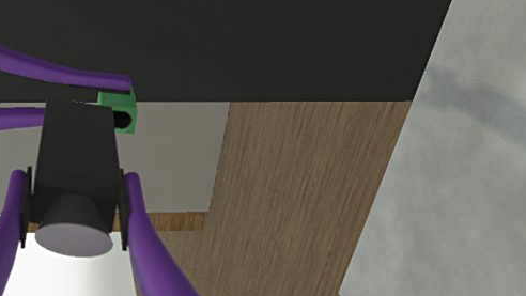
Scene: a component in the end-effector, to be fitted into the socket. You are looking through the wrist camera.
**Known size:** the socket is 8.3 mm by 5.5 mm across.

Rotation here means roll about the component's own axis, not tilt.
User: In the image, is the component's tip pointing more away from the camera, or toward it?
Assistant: away

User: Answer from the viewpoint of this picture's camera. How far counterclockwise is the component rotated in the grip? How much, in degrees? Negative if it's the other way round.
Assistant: -7

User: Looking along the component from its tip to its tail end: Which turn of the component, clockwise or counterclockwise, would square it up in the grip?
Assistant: clockwise
